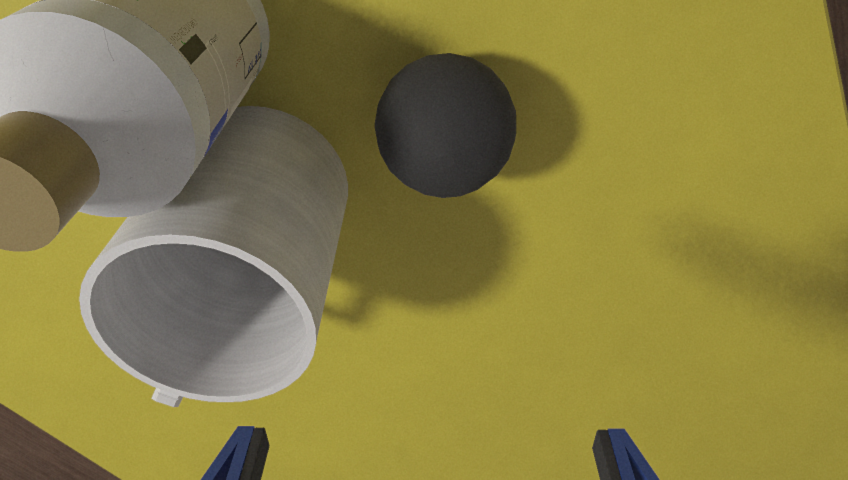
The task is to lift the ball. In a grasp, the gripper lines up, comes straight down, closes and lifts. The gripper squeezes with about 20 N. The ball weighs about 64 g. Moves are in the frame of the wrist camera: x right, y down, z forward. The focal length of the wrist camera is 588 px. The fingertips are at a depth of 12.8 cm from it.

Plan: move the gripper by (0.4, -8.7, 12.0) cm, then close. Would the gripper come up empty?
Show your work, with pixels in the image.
Open fingertips: (353, 134) and (521, 134)
Their height above the table: 3.0 cm
Way in: clear.
The fingers overlap it by 2.9 cm from their tips.
Width at the pads: 5.8 cm
Once gripped, the pads press on it head-on.
Weight: about 64 g
Center of mass: (445, 127), 0.3 cm horizontally from the middle of where it's gripped
The pads can hold that.
Answer: No

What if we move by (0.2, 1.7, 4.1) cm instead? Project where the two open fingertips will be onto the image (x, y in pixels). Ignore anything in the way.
(312, 446) and (558, 448)

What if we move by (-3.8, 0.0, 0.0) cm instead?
(93, 435) and (418, 437)

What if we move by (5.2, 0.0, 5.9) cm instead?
(480, 373) and (703, 375)
